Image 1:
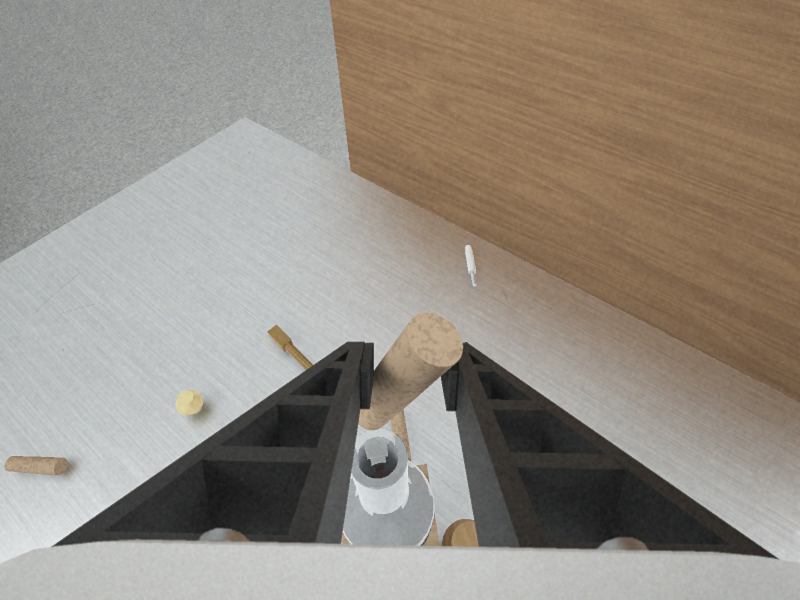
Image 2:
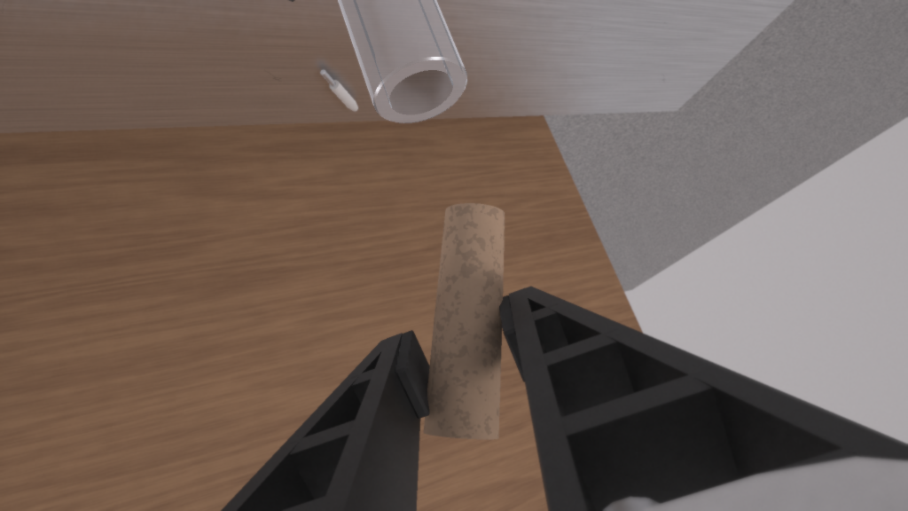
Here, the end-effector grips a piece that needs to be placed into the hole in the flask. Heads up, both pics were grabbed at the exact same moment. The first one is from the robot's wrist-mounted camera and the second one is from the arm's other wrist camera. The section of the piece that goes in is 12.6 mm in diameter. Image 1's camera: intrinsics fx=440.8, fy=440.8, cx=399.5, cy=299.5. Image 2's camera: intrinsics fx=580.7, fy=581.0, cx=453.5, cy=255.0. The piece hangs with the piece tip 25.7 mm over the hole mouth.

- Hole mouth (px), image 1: [377, 457]
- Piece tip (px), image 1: [370, 410]
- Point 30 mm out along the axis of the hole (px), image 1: [372, 424]
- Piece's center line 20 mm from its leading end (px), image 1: [397, 380]
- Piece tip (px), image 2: [474, 212]
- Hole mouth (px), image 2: [421, 93]
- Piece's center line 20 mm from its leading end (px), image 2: [468, 315]
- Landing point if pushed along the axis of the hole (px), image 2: [434, 105]
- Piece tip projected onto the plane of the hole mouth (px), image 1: [375, 439]
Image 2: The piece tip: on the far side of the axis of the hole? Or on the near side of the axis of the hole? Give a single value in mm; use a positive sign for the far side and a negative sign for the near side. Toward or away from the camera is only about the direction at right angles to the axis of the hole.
6
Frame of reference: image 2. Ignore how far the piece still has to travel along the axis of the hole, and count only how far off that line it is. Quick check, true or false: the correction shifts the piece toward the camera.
True
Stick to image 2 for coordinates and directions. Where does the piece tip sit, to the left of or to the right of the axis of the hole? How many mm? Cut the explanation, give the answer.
Right, 1 mm
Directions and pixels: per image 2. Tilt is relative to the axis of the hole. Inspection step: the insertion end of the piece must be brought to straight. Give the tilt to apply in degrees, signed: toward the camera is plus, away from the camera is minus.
-4.0°
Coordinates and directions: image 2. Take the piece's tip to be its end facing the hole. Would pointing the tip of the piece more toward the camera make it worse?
Yes
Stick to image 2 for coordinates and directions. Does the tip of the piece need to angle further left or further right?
Further left
